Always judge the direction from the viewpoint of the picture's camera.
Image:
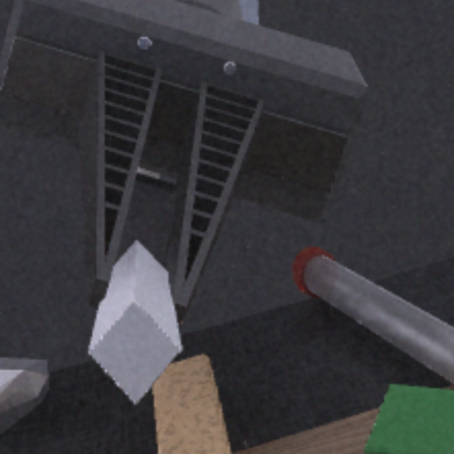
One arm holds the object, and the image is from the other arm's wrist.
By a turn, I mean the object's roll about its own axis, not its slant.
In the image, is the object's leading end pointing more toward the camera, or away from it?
toward
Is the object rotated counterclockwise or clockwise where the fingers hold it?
clockwise
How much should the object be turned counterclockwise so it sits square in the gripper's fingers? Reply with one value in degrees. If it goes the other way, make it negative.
27.3
